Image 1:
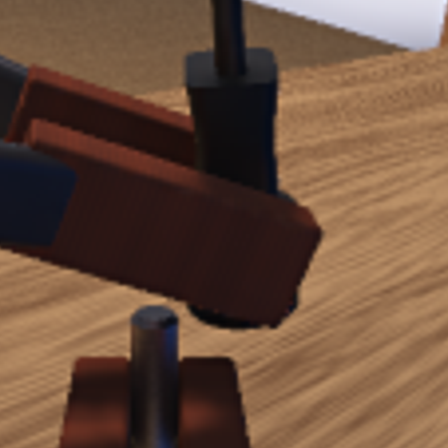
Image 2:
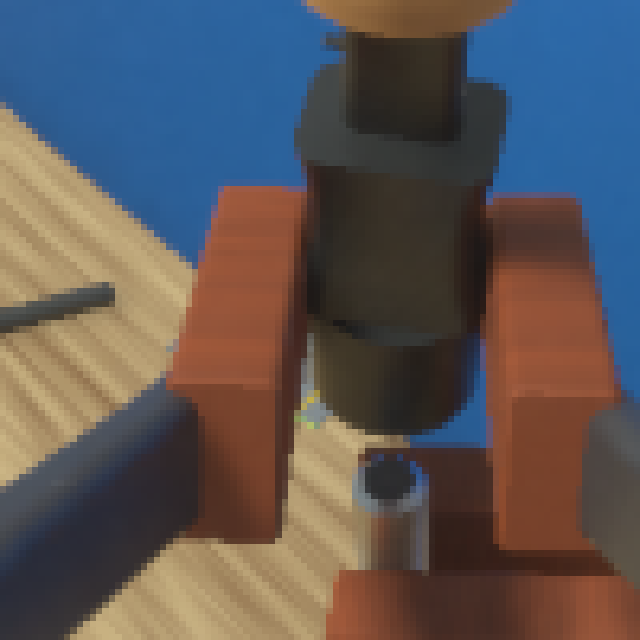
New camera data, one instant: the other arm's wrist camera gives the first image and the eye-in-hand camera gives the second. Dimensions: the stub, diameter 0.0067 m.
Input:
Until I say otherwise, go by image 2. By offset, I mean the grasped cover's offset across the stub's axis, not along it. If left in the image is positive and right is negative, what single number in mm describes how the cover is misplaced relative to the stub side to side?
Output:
-1.2 mm

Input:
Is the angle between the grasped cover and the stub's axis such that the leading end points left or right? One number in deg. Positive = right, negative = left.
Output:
-3

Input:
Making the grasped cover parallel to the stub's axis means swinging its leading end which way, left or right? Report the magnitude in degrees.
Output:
3° right

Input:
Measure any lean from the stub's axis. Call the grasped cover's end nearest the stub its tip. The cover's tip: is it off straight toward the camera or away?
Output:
Away, by 5°.

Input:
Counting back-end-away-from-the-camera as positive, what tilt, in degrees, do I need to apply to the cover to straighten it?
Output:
5 degrees

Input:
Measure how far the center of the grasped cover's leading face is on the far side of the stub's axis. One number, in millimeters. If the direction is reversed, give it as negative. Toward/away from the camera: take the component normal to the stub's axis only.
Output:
12.0

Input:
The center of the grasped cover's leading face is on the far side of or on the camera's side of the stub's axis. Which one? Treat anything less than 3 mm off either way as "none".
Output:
far side
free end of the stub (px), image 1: (154, 312)
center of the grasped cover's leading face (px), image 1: (243, 302)
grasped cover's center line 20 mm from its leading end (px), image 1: (236, 165)
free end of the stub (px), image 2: (388, 480)
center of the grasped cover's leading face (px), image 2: (394, 370)
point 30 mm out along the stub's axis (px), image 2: (373, 240)
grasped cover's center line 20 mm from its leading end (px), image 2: (399, 231)
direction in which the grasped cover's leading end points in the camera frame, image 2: [-0.01, 0.77, 0.64]
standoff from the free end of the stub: 0.9 mm
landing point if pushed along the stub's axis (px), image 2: (395, 377)
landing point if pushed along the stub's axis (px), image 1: (243, 308)

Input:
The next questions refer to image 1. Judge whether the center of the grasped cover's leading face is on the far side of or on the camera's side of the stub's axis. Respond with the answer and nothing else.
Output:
far side
